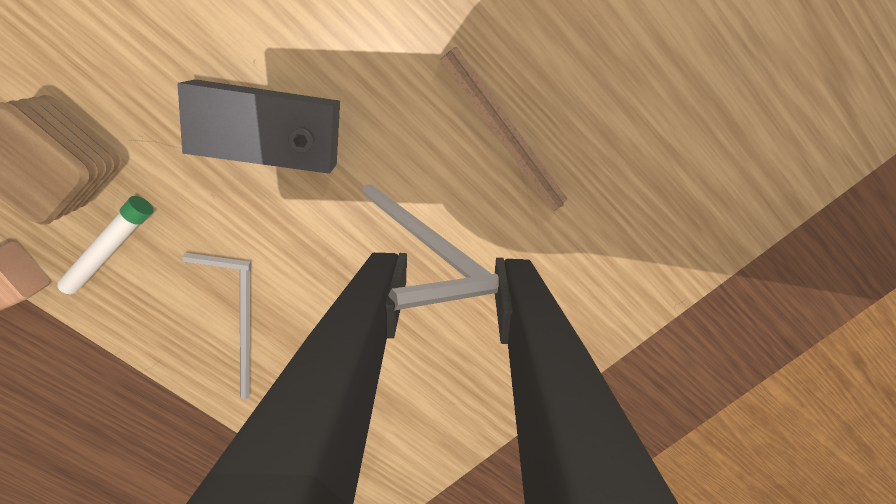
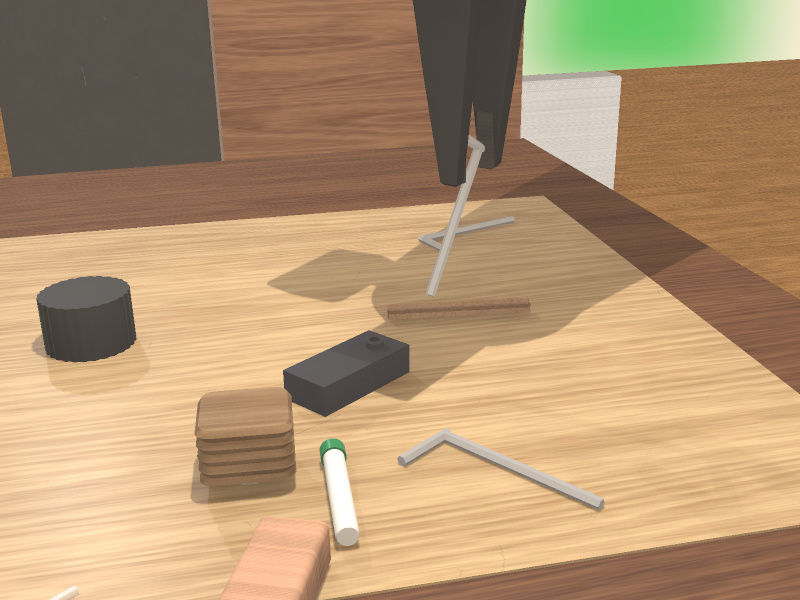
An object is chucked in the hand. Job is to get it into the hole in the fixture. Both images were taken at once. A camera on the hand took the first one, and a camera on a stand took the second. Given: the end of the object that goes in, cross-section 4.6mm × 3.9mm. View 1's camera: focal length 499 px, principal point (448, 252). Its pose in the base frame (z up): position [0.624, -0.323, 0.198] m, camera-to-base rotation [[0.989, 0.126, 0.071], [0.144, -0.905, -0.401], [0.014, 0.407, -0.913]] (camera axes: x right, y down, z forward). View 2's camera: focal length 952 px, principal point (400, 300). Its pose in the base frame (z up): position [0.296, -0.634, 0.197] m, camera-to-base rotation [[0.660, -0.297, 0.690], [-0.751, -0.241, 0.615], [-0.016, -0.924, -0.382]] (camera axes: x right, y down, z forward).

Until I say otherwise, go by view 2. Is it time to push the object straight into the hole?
No. Tilt the object's back end 19° left and 24° closer to the camera, pivoting on its tip. Shift the object 25 mm left and 14 mm closer to the camera. Then guide it straight in.
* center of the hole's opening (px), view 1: (300, 140)
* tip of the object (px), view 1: (367, 189)
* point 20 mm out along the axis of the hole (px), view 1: (284, 153)
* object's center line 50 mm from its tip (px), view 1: (442, 247)
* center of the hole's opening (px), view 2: (374, 339)
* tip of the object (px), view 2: (429, 295)
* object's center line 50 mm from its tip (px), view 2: (464, 192)
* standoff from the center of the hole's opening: 15 mm
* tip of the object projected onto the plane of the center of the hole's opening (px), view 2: (429, 325)
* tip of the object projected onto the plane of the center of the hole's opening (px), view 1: (373, 177)
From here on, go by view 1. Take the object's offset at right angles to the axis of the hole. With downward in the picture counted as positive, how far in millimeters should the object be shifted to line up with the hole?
-14 mm
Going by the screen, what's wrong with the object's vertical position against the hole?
It's low
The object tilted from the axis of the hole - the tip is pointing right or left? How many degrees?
left, 31°
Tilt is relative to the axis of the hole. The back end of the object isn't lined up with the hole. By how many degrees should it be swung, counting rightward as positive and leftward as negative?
-31°
